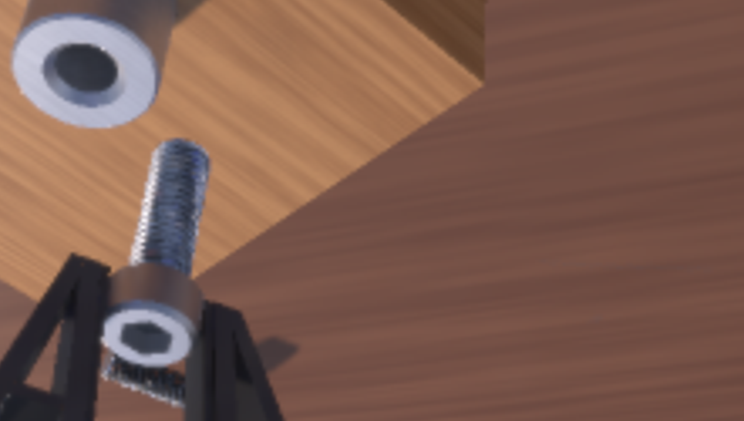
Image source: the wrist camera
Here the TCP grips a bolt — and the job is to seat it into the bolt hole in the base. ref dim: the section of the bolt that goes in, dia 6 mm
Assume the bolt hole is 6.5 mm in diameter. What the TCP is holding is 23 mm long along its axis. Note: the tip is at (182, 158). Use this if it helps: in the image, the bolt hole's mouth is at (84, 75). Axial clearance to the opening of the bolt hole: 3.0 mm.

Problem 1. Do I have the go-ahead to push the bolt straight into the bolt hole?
No. Shift the bolt 11 mm left and 5 mm towards the camera. Then push it straight in.
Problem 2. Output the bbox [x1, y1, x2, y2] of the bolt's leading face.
[153, 137, 210, 178]
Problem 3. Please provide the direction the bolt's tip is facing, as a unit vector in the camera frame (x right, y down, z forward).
[0.13, -0.77, 0.62]
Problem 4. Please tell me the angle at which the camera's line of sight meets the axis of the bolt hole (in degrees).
43
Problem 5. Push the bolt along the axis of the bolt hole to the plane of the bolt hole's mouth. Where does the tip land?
(186, 137)
